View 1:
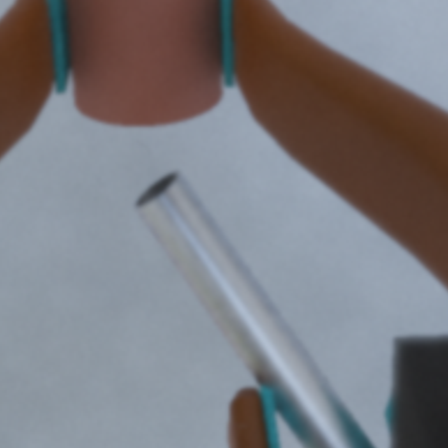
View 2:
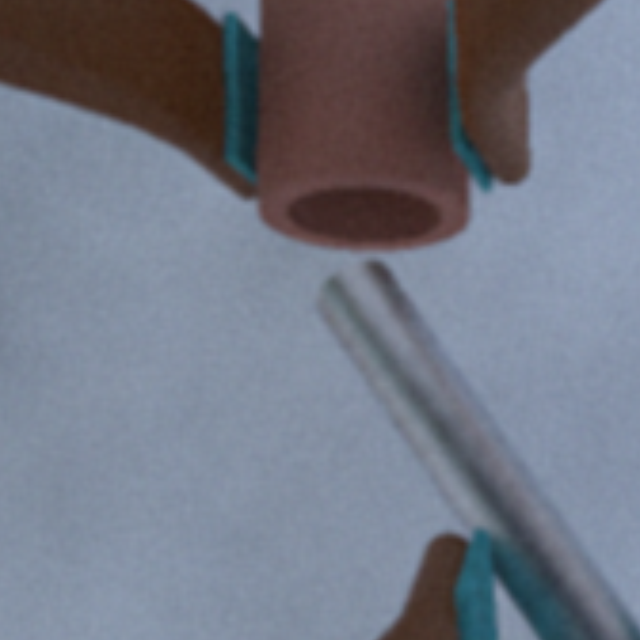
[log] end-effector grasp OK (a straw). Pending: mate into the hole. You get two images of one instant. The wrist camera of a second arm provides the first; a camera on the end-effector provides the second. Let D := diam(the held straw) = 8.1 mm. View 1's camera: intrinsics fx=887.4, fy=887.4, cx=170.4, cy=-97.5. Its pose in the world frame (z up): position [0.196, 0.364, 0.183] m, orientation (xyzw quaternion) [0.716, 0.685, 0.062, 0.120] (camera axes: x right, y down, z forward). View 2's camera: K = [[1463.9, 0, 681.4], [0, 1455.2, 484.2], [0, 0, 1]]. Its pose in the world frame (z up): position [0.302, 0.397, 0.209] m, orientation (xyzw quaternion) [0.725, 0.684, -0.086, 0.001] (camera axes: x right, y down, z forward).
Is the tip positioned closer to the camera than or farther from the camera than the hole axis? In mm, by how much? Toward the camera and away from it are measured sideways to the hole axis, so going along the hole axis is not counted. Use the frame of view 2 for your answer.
8 mm closer
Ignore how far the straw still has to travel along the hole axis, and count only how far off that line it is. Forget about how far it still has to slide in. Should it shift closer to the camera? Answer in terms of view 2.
No
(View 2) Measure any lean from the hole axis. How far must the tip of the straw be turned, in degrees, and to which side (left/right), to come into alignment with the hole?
29 degrees, right
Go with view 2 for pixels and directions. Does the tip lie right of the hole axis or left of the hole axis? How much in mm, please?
1 mm left
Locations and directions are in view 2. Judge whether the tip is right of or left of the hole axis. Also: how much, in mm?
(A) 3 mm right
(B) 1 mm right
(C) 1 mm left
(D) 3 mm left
C
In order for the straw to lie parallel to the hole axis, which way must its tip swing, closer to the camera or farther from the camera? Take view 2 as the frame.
Closer
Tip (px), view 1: x=157, y=189
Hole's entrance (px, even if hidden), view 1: x=148, y=94
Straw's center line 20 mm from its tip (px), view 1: x=241, y=308
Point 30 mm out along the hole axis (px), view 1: x=159, y=282
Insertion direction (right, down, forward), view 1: [-0.05, -0.98, -0.19]
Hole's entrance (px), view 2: x=365, y=216
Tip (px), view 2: x=353, y=289
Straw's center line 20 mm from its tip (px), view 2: x=459, y=444
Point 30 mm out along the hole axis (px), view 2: x=366, y=501
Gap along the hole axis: 11 mm
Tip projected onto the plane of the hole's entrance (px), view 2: x=353, y=187
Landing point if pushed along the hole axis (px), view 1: x=153, y=117
